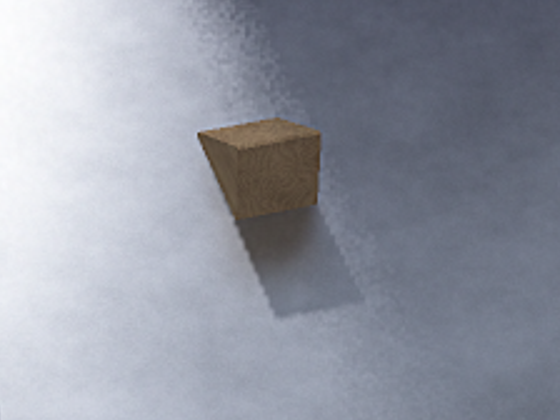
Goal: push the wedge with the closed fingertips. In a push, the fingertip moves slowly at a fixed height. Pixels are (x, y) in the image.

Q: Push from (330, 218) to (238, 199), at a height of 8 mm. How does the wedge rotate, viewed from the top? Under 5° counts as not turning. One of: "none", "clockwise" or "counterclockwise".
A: clockwise
